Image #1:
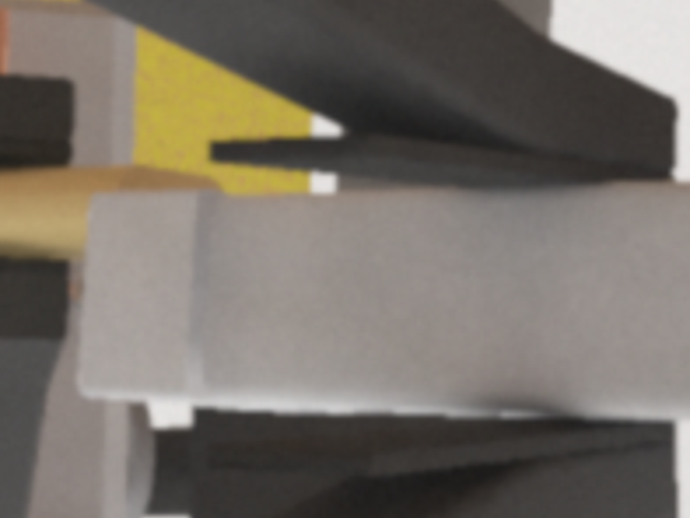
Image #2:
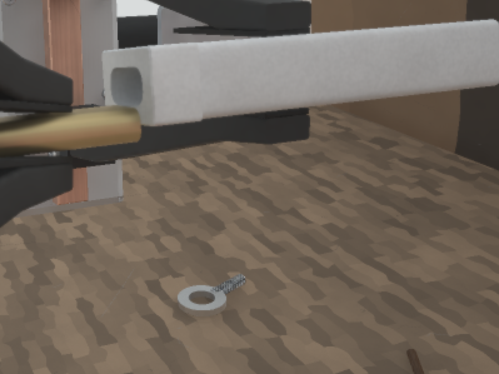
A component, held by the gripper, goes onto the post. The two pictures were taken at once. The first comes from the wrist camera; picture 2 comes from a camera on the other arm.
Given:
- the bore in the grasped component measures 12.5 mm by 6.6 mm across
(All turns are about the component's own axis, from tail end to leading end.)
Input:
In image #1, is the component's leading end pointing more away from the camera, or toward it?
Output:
Away
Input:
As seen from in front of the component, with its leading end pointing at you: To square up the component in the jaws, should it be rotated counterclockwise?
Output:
No
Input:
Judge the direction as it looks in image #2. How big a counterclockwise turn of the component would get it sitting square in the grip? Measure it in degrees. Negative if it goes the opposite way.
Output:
-5
